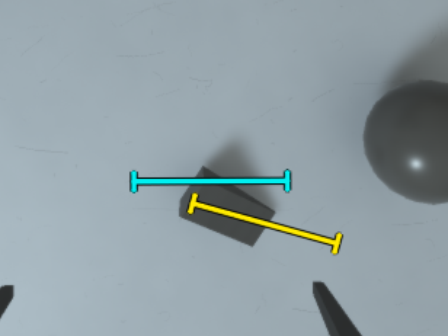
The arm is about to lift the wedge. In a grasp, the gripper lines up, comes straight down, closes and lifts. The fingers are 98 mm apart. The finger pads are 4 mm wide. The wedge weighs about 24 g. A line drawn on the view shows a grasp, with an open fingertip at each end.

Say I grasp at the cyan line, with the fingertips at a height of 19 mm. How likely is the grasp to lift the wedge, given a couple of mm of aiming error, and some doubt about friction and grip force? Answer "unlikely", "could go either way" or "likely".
unlikely
